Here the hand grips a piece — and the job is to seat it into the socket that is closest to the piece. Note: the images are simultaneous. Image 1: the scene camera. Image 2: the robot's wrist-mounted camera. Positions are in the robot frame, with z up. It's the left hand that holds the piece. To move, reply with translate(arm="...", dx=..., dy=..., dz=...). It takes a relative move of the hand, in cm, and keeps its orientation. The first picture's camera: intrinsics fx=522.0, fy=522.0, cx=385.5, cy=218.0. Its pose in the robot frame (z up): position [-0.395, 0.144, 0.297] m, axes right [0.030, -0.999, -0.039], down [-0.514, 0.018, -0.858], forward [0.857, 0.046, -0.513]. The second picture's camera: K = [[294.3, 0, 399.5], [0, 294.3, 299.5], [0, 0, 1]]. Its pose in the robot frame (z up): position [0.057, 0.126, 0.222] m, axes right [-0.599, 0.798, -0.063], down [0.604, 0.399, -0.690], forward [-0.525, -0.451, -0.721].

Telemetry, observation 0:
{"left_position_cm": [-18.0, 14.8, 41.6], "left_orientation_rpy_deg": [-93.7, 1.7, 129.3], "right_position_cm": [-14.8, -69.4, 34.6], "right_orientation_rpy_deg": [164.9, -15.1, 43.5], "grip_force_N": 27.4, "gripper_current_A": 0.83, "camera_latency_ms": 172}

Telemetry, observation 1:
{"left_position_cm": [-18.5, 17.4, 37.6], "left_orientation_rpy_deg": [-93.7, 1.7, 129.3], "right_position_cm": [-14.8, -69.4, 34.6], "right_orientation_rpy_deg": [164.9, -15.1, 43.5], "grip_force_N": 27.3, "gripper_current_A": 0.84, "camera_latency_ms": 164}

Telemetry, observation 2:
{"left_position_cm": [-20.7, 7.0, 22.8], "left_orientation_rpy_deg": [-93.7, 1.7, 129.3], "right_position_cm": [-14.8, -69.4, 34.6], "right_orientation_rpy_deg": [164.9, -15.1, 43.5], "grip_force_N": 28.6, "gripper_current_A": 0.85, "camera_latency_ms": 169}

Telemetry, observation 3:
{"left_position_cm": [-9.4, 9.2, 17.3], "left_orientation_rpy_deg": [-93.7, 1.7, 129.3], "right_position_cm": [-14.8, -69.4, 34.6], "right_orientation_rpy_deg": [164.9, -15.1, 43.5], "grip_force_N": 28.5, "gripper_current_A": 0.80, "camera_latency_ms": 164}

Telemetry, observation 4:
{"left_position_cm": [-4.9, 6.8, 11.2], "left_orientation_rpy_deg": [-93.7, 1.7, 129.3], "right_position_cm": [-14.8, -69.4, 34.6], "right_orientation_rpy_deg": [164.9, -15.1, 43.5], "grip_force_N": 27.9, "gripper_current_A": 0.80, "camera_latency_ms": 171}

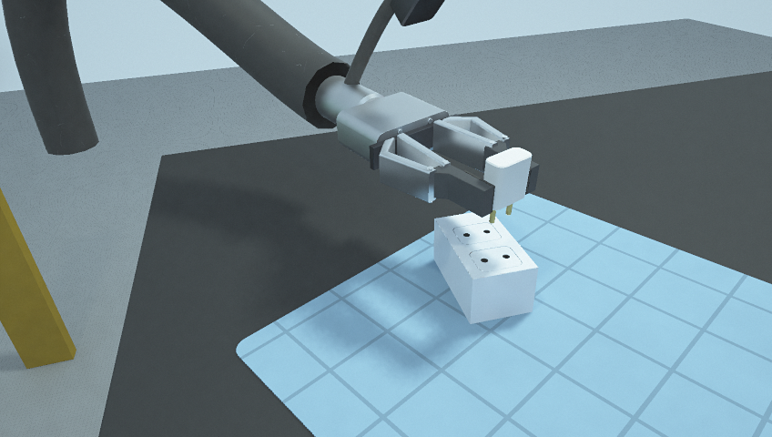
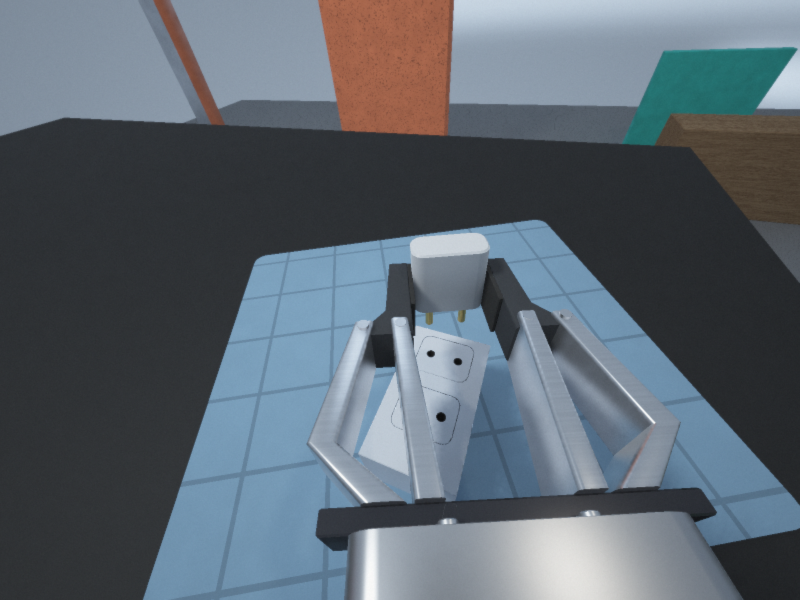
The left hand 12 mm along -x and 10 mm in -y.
translate(arm="left", dx=-1.2, dy=-1.0, dz=0.0)
